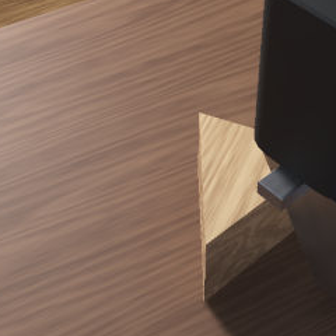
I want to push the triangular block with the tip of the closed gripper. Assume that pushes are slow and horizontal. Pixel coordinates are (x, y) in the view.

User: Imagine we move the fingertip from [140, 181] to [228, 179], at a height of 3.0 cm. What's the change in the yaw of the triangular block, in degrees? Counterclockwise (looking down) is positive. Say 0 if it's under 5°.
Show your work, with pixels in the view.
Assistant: In the view, it goes mostly right.
The center of mass is at [243, 196]. Projected to the push's height, it's at [244, 179].
The push's line passes through the center of mass.
Pushing right, through the center of mass, slides it with almost no turn.
Answer: 0
